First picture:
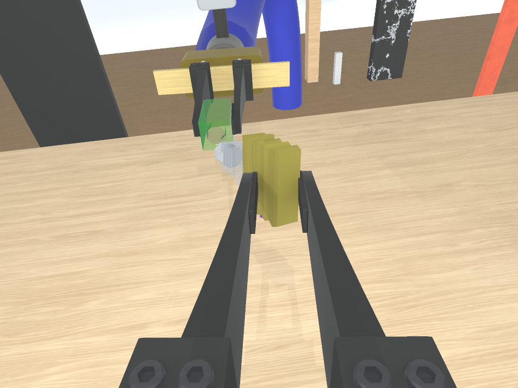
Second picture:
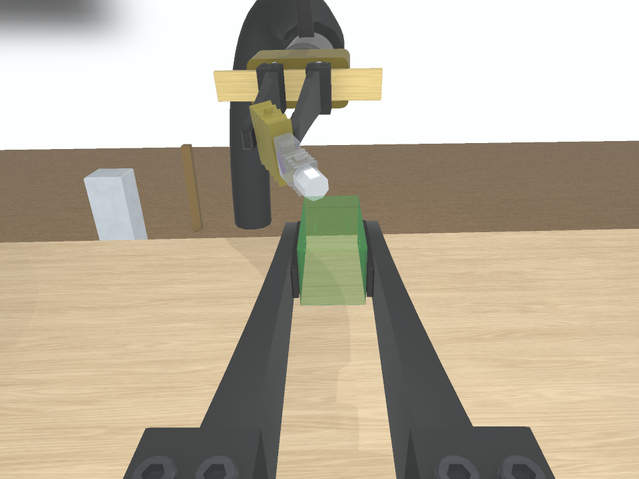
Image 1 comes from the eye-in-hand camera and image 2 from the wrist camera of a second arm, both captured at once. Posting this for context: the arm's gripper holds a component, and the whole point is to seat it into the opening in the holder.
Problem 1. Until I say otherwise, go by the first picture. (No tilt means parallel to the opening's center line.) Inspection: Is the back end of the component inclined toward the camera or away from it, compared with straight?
The back end is inclined 17° toward the camera.
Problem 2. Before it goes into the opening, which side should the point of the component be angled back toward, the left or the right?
It should be angled back toward the right.
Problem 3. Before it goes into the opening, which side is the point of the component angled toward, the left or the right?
It's angled toward the left.
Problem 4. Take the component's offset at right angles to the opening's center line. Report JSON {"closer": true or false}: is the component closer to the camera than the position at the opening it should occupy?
{"closer": true}
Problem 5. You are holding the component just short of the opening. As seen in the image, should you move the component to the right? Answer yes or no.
No
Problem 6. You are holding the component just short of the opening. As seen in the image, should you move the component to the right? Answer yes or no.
No
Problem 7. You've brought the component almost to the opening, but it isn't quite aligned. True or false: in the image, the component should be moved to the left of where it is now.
True
